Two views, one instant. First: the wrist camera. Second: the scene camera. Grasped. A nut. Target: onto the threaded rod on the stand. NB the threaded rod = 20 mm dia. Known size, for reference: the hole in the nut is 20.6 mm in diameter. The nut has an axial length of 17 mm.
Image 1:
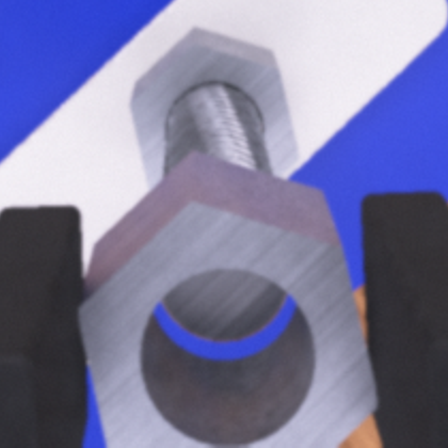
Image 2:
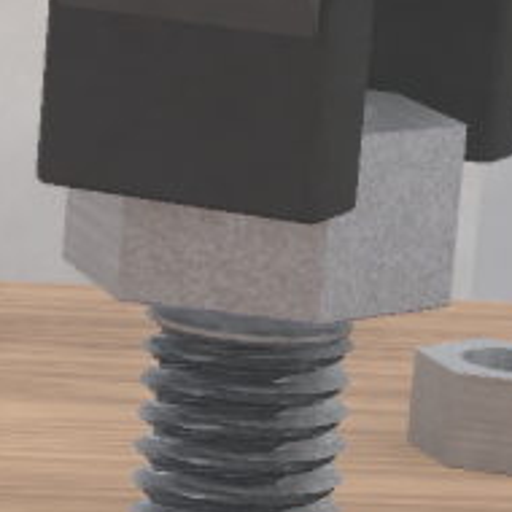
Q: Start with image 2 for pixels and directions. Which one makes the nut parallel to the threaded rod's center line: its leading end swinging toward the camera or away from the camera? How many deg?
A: 0°

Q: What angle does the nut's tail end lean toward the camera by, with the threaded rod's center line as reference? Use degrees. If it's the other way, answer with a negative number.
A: 0
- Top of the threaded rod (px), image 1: (222, 274)
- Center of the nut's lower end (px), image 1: (223, 283)
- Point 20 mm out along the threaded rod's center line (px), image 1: (227, 360)
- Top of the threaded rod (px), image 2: (251, 308)
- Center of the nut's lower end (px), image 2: (253, 283)
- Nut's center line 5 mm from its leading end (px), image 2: (258, 230)
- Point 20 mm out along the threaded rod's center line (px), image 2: (269, 97)
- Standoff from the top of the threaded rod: 2.4 mm
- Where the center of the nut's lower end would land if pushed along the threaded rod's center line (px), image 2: (251, 308)
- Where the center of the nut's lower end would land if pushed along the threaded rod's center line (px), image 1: (222, 274)
